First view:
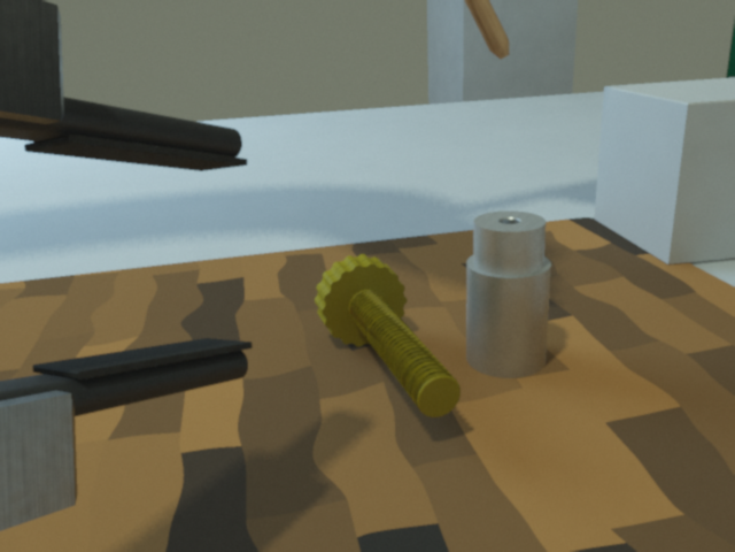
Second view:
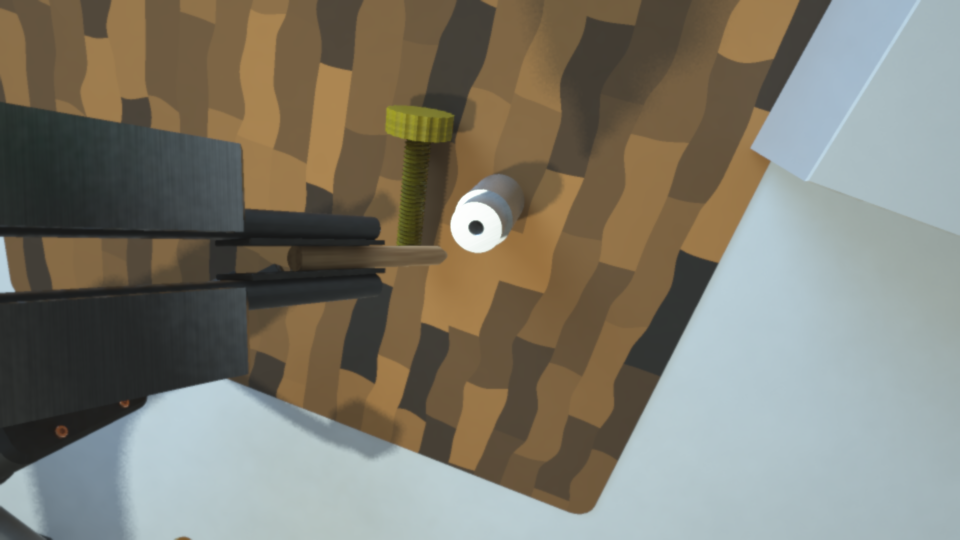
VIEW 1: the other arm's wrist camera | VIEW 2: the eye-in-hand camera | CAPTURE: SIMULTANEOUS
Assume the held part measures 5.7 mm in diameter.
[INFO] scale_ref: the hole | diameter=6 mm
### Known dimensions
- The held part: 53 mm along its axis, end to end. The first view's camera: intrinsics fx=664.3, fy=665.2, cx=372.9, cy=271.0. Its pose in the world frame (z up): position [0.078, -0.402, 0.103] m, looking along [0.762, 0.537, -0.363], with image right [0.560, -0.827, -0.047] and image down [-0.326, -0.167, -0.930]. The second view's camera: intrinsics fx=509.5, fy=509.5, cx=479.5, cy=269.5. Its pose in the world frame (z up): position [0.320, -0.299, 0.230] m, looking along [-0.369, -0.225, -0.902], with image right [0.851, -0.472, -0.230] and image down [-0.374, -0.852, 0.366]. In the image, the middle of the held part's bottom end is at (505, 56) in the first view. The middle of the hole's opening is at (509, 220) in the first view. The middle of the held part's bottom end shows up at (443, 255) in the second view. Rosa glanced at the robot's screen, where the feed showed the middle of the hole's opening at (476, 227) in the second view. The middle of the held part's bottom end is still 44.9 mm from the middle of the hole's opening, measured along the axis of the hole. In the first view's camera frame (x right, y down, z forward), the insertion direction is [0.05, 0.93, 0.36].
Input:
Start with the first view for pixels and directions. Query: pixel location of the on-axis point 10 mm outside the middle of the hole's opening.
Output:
(510, 186)
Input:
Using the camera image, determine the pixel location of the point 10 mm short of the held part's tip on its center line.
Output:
(488, 22)
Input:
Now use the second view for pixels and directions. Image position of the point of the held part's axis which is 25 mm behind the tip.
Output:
(385, 256)
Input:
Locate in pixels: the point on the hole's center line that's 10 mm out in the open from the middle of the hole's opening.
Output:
(469, 235)
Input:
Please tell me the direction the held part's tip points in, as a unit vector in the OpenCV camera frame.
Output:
[0.57, -0.04, 0.82]
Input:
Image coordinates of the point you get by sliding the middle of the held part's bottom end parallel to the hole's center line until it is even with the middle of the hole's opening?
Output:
(478, 215)
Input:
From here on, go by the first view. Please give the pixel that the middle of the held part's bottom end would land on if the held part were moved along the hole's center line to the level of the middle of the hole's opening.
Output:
(501, 216)
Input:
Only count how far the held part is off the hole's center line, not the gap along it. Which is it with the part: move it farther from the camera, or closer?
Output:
Move it closer to the camera, 4.4 mm.
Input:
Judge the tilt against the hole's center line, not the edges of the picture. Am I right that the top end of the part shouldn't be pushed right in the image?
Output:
No
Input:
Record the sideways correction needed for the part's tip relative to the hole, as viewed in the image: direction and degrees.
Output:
Left, 28°
